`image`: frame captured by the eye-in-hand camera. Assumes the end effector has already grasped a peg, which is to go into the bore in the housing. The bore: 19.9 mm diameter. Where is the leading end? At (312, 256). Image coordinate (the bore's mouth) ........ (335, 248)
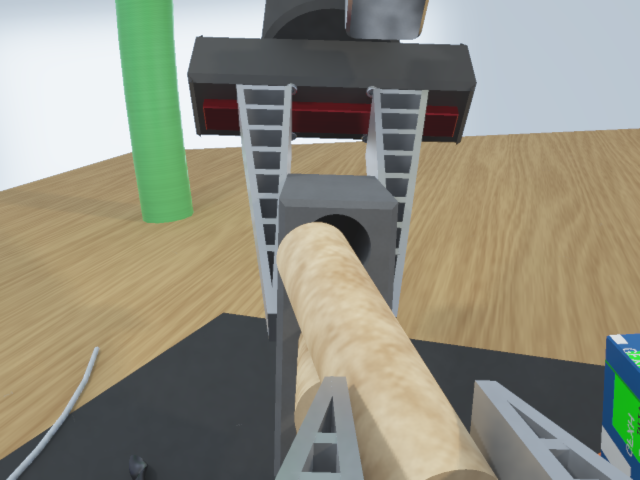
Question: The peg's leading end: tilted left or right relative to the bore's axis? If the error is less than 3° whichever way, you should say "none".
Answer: Left
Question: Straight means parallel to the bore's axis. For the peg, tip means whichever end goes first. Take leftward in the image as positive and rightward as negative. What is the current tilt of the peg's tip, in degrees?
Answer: 13°
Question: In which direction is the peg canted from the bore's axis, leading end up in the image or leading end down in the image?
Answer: Up
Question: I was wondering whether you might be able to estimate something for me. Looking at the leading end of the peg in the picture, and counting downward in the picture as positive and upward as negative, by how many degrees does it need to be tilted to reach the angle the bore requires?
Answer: +14°
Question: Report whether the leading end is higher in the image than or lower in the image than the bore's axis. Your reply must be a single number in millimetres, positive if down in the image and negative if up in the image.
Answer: -0.3
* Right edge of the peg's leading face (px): (348, 252)
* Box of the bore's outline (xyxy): [300, 214, 371, 282]
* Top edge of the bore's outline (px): (336, 214)
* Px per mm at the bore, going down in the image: 3.5
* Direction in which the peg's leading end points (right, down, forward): [-0.23, -0.43, 0.87]
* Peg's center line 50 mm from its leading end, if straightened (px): (313, 318)
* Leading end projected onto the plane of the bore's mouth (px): (312, 247)
